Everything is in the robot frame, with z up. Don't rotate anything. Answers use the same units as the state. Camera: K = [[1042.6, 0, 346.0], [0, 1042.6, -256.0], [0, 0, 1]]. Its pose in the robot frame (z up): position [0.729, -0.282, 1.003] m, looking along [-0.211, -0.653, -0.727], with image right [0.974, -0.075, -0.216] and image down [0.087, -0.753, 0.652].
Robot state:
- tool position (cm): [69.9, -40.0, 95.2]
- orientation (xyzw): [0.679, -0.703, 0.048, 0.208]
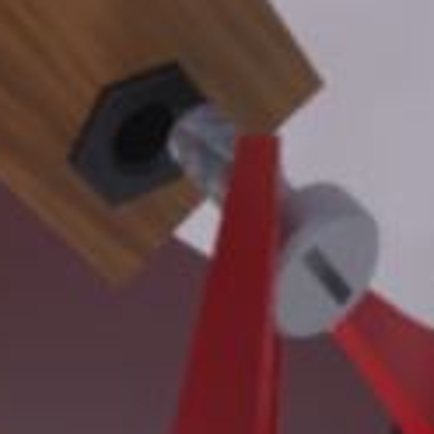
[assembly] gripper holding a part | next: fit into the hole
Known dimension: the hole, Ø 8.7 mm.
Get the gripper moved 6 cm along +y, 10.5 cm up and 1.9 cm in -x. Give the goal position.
[68.0, -34.0, 105.7]
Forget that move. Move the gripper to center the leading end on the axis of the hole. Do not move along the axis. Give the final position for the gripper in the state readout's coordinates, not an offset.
[69.6, -39.9, 95.6]
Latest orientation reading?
[0.679, -0.703, 0.048, 0.208]
